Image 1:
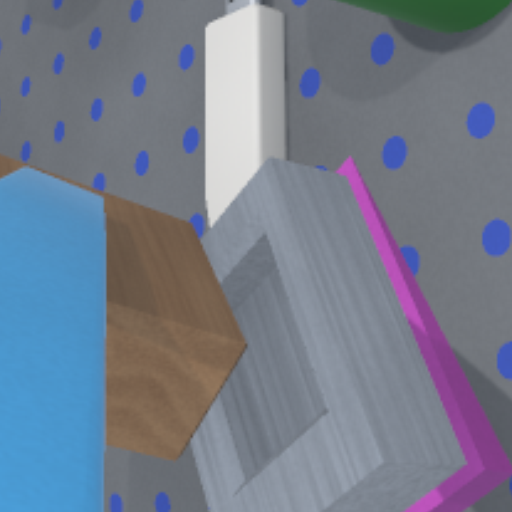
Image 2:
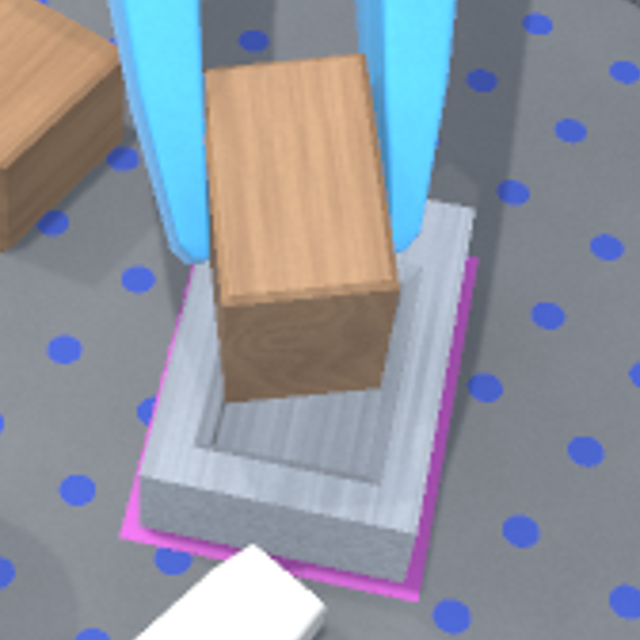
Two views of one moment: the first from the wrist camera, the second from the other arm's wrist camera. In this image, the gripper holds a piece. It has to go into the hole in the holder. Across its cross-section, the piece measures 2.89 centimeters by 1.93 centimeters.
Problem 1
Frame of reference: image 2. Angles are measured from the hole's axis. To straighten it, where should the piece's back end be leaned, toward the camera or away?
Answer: It should be leaned away from the camera.
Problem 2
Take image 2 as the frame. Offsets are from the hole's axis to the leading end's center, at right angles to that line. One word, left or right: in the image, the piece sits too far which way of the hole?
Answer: left
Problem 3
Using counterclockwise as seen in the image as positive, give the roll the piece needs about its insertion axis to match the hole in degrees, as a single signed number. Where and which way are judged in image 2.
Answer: -18
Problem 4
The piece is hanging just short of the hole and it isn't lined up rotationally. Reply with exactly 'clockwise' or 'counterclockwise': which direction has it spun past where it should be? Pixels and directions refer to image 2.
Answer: counterclockwise
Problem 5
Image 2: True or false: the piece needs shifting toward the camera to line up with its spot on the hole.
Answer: True
